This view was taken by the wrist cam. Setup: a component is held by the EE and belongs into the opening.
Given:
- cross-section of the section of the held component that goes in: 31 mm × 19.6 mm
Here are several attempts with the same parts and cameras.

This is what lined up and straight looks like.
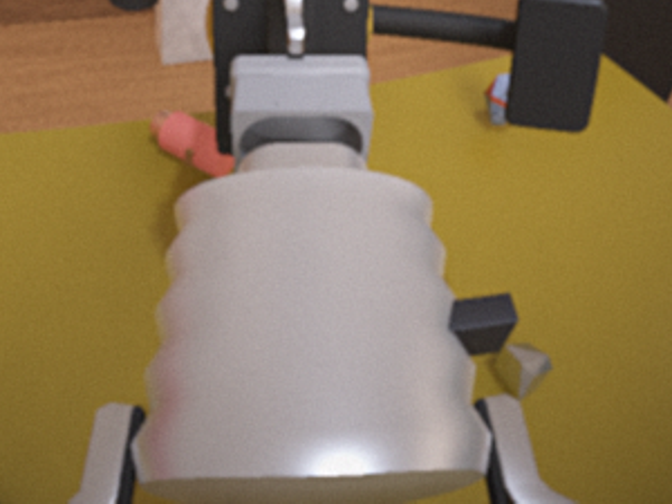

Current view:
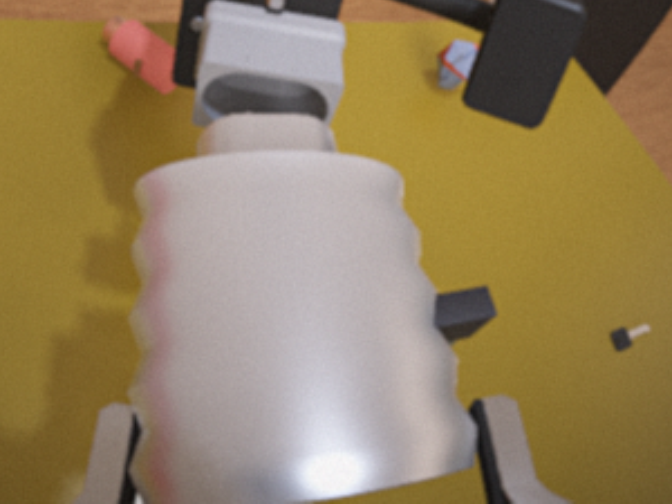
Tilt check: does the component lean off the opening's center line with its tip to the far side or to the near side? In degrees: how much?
near side, 2°
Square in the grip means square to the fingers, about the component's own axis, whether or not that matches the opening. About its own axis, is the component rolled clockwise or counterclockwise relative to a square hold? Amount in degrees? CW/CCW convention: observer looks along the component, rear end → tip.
clockwise, 10°
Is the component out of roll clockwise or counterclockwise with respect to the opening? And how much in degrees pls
counterclockwise, 1°
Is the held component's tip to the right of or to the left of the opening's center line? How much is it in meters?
right, 0.001 m
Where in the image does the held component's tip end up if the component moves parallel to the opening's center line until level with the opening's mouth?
(268, 97)

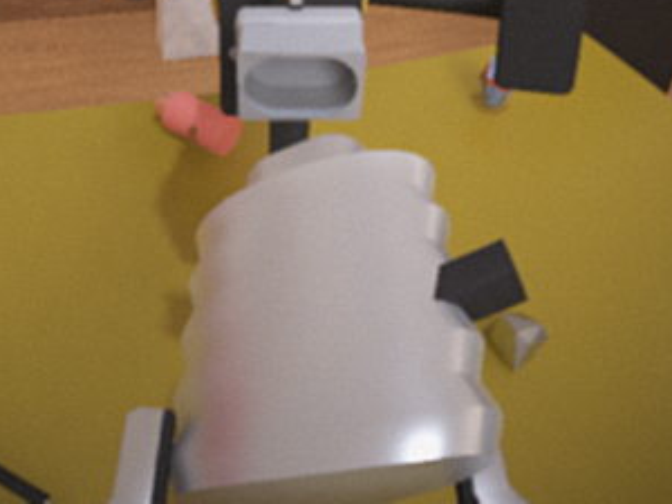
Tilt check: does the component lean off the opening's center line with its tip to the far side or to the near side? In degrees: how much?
0°
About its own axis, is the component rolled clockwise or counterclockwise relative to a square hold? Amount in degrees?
counterclockwise, 30°
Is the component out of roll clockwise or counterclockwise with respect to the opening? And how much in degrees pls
counterclockwise, 30°
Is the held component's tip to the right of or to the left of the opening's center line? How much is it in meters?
right, 0.001 m
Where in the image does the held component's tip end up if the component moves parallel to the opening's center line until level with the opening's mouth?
(304, 103)
